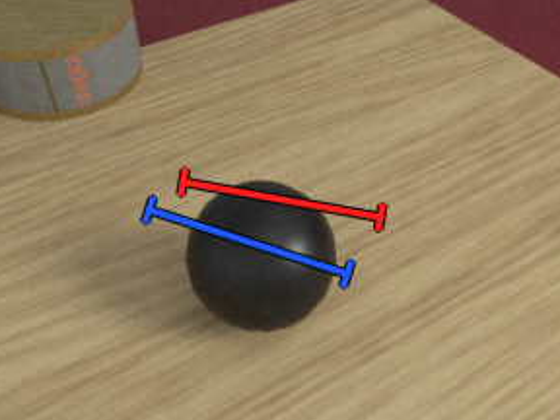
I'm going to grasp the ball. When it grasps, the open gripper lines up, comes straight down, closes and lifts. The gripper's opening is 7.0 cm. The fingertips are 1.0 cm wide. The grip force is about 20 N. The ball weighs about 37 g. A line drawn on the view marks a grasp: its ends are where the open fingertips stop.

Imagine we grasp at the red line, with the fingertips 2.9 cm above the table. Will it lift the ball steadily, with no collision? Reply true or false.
false
